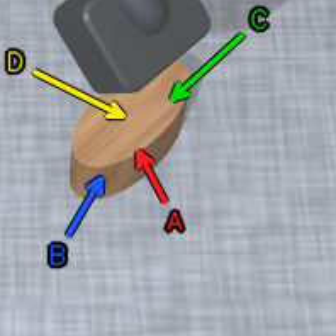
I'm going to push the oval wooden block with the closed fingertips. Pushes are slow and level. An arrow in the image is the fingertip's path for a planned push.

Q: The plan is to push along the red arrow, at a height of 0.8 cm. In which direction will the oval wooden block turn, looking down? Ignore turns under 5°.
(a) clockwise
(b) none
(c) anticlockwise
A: b

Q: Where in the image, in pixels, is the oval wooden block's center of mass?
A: [129, 128]

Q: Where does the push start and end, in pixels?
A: From [164, 200] to [138, 152]
